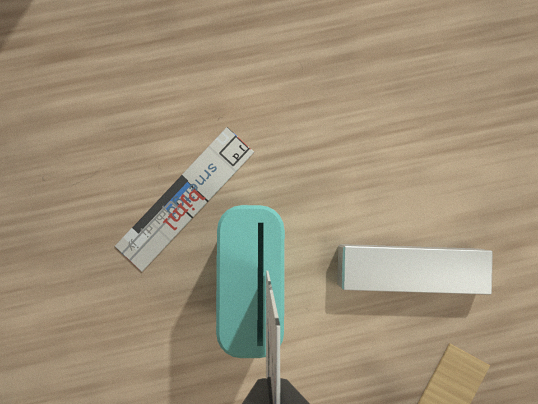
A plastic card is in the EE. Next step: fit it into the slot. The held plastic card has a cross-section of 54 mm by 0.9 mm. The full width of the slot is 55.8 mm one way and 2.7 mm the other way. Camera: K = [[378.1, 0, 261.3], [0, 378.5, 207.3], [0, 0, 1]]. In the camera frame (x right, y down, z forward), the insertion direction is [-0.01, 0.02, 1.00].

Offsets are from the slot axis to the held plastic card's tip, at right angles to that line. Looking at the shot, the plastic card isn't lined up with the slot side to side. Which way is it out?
Right
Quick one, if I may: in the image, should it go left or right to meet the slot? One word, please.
left
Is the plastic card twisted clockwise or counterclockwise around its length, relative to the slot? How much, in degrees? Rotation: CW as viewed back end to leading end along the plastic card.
0°
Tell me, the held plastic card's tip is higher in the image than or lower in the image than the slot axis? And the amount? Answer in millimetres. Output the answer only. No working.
Lower, 20.7 mm
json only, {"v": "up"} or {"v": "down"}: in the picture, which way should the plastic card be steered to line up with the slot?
{"v": "up"}
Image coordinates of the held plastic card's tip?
(267, 331)
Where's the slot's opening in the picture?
(260, 284)
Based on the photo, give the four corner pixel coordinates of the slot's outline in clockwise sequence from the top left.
(257, 222), (263, 222), (263, 346), (257, 346)
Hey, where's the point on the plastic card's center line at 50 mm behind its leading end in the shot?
(271, 379)
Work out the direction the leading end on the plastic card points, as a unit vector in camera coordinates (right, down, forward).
[-0.01, 0.02, 1.00]
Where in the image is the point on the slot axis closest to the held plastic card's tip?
(260, 284)
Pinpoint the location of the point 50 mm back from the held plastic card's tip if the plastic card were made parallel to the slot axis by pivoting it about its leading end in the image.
(271, 379)
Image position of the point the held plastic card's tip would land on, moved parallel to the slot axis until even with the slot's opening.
(266, 330)
